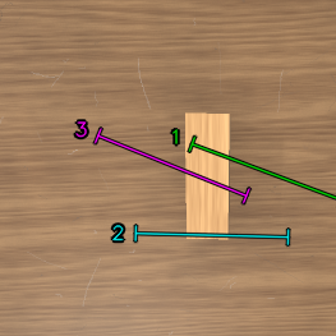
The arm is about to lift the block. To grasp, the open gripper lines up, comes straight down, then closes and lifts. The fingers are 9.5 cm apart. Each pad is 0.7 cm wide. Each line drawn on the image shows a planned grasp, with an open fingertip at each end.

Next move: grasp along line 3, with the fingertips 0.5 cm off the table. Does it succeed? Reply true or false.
true
